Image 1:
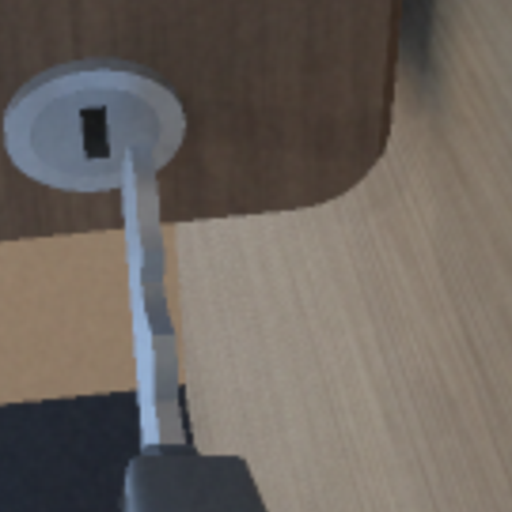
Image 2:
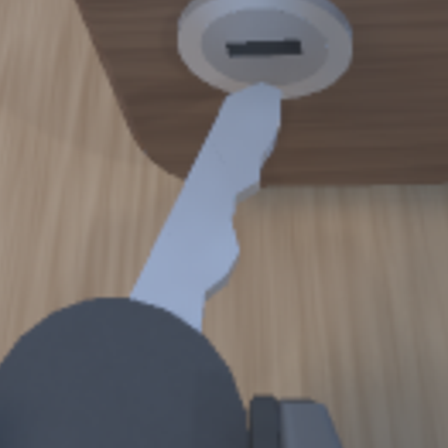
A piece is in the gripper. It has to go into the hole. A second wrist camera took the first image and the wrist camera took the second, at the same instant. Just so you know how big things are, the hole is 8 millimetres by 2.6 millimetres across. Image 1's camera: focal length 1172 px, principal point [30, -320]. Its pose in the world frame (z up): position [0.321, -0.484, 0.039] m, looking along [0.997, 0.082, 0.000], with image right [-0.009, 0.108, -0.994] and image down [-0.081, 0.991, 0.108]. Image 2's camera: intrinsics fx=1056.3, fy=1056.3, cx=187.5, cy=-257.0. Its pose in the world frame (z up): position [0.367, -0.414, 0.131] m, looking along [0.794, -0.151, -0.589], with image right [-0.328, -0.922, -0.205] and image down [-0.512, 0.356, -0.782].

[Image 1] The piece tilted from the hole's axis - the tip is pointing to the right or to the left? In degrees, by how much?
3° right
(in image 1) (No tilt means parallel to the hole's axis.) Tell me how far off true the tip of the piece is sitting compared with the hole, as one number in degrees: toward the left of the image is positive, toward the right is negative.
-3°
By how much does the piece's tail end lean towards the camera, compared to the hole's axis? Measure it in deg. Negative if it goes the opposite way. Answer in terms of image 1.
-19
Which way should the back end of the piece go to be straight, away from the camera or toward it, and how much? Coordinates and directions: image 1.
Toward the camera, 19 degrees.
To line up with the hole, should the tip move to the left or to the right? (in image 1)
Left
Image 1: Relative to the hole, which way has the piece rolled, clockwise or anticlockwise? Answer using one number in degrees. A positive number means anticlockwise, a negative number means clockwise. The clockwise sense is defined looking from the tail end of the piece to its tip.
-12
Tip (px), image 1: [137, 149]
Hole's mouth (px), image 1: [95, 133]
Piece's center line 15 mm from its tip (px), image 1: [152, 313]
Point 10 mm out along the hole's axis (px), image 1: [105, 219]
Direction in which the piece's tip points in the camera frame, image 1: [-0.03, -0.76, 0.65]
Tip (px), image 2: [271, 91]
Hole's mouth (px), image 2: [264, 48]
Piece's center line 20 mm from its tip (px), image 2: [193, 264]
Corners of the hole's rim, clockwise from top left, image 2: [224, 42], [299, 39], [303, 54], [229, 57]
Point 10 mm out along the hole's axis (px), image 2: [259, 132]
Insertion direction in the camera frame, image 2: [0.10, -0.62, 0.78]
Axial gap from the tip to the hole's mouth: 2.6 mm
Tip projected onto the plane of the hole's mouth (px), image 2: [272, 70]
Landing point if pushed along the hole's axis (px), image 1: [133, 127]
